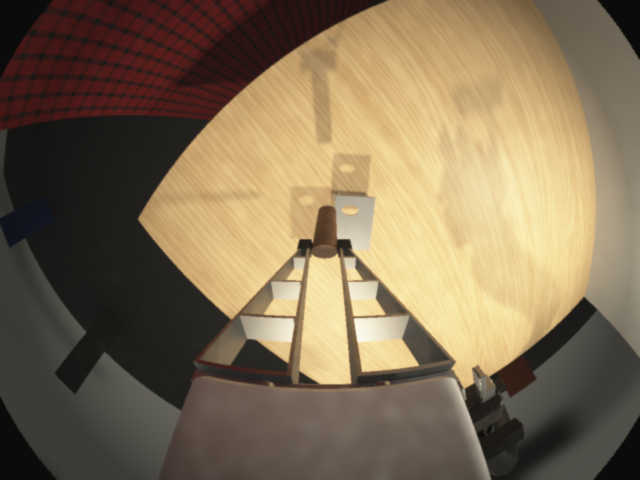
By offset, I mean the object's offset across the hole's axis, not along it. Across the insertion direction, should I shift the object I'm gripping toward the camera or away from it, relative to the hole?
I should shift it away from the camera.

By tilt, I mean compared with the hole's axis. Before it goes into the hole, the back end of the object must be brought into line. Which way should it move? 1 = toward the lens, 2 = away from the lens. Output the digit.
1

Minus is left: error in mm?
-24.5 mm

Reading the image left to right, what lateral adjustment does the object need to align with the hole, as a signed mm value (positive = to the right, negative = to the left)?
+24.5 mm

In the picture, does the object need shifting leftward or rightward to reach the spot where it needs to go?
It needs shifting rightward.
